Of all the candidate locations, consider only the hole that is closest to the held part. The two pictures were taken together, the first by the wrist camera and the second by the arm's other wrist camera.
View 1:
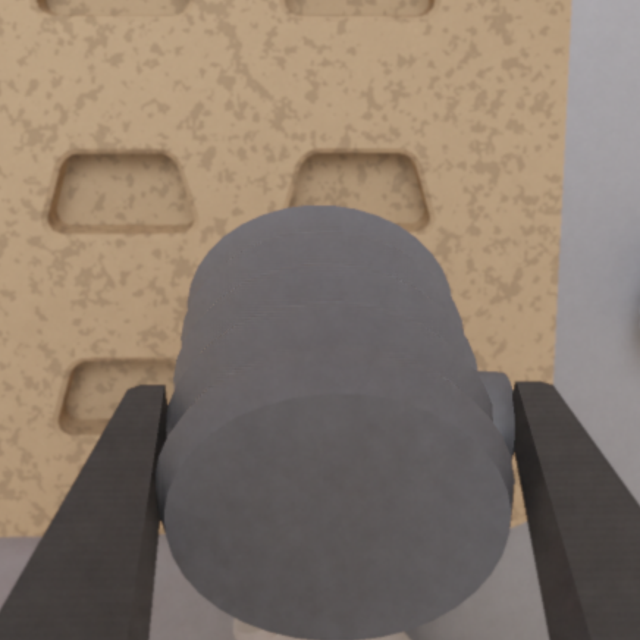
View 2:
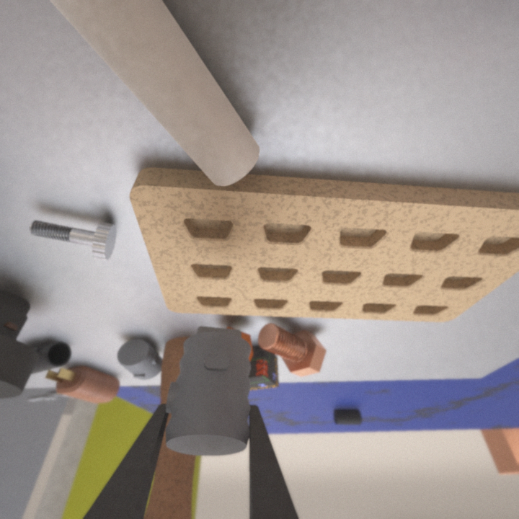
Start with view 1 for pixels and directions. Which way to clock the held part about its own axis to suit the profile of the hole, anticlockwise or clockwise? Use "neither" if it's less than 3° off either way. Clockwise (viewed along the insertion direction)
Anticlockwise
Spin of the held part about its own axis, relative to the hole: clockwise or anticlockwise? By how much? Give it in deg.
5° clockwise
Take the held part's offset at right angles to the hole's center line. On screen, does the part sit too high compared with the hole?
No
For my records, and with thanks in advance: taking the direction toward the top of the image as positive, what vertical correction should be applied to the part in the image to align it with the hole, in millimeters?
+2.9 mm
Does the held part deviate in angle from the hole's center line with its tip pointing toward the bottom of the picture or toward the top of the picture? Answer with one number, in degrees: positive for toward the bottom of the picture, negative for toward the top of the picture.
-9
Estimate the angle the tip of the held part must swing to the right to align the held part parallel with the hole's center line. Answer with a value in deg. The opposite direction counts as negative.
0
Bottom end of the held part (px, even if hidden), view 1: (318, 283)
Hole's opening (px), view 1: (358, 194)
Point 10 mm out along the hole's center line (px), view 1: (364, 210)
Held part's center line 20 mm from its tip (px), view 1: (328, 396)
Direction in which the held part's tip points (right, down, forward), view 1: [-0.04, -0.36, 0.93]
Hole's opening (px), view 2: (211, 272)
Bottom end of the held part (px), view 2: (219, 333)
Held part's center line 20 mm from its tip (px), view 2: (213, 389)
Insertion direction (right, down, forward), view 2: [-0.01, -0.78, 0.63]
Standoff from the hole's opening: 29.3 mm
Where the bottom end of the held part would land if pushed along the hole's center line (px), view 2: (225, 268)
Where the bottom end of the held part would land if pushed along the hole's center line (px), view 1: (311, 218)
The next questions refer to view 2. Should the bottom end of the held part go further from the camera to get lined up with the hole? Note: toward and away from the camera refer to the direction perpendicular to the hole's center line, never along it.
Yes
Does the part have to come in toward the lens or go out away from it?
out
